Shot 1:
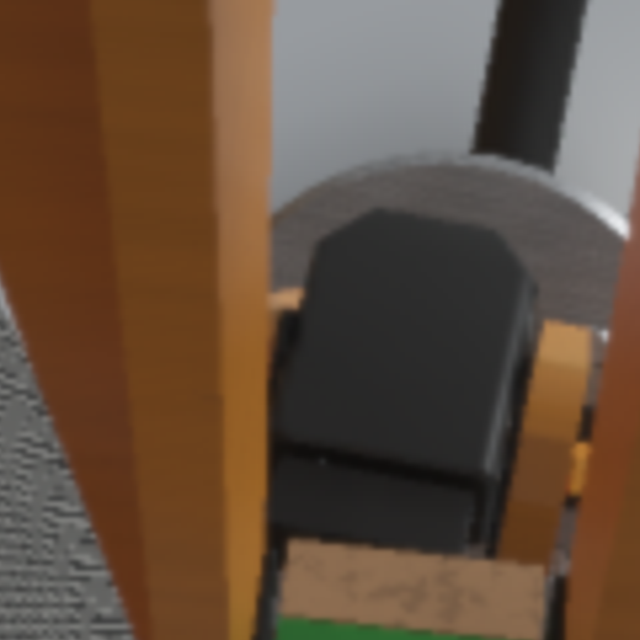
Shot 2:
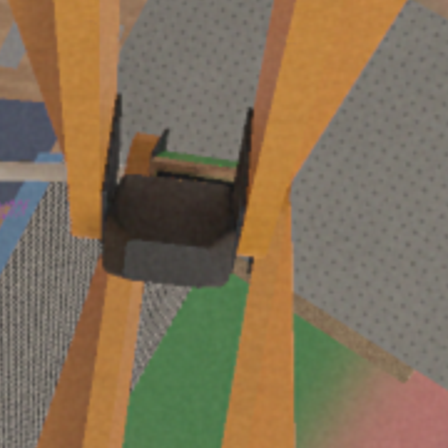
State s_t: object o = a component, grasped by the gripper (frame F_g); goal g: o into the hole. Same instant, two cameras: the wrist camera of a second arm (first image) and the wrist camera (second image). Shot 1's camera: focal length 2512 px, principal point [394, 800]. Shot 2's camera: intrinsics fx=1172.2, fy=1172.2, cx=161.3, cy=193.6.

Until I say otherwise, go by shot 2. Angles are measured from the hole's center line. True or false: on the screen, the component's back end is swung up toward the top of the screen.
False

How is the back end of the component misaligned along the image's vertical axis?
Tilted down

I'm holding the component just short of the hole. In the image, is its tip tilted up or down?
Up

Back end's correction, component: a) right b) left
b

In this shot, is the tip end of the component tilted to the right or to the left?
It's tilted to the left.

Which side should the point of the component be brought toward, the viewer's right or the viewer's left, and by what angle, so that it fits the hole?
The viewer's right, 4°

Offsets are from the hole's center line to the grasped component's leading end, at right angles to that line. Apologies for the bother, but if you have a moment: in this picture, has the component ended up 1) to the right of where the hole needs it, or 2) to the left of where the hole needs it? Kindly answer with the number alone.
2
